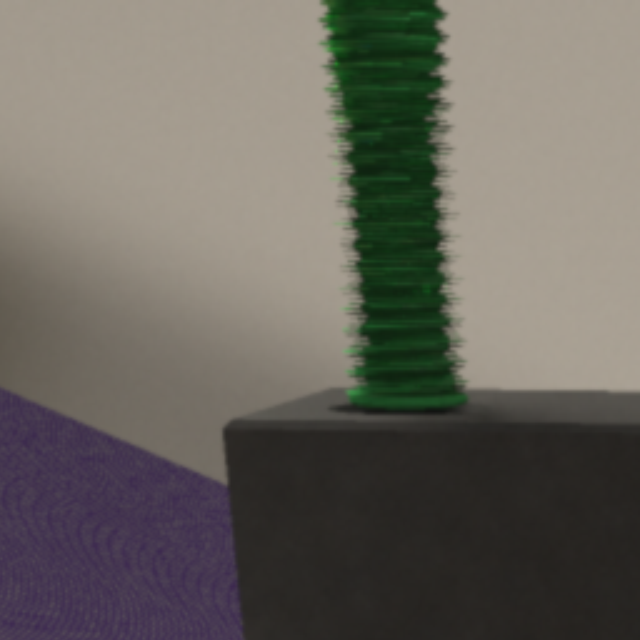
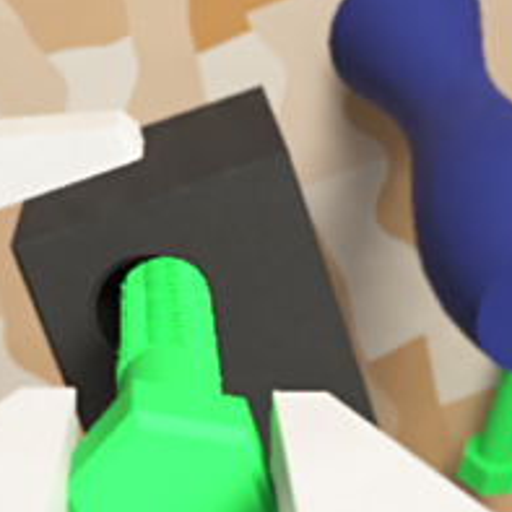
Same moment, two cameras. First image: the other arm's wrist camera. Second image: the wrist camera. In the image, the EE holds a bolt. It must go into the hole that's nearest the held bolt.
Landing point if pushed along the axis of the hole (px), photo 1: [409, 405]
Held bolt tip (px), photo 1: [409, 403]
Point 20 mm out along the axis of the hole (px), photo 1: [392, 138]
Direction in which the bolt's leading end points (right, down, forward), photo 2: [-0.06, -0.39, 0.92]
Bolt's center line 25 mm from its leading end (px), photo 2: [167, 364]

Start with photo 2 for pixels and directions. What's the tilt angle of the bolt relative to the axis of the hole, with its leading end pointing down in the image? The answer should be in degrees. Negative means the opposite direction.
0
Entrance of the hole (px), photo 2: [146, 311]
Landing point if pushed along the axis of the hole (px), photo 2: [164, 300]
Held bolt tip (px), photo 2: [164, 300]
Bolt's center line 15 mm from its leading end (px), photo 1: [396, 206]

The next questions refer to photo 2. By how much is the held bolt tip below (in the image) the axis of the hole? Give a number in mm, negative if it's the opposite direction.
-1.3
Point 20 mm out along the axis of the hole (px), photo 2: [147, 362]
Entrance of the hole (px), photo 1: [410, 407]
